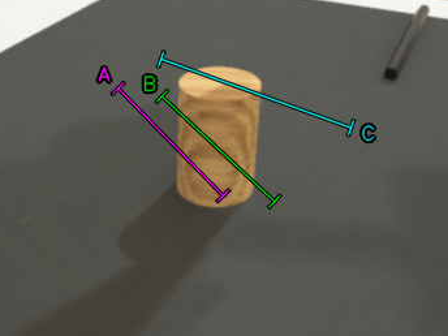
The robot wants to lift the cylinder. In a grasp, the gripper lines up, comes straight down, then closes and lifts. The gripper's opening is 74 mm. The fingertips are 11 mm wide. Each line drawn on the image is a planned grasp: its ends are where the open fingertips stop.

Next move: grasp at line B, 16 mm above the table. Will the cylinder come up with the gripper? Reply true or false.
true
